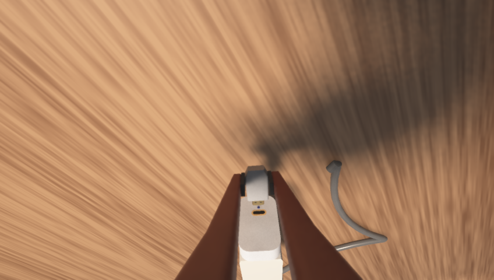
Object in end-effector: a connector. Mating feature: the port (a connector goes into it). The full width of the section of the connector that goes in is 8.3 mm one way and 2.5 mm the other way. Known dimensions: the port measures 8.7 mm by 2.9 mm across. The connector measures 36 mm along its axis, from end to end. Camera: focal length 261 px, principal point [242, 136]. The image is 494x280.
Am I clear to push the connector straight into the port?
Yes. It's lined up and straight, so guide it straight in.

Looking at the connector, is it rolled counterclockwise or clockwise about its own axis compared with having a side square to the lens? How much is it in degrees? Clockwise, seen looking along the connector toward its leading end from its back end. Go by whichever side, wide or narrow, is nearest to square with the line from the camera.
0°

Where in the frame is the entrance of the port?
[258, 212]

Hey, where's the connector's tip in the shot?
[258, 203]

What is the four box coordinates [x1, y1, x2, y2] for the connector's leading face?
[252, 202, 264, 205]

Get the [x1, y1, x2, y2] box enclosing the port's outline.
[252, 210, 264, 214]

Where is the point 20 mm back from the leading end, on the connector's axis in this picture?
[257, 185]

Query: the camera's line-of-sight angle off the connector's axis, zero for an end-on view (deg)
35°

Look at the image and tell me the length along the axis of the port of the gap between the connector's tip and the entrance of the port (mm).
10.6 mm

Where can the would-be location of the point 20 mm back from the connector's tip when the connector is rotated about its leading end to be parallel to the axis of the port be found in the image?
[257, 185]

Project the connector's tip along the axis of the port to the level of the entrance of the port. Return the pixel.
[258, 212]
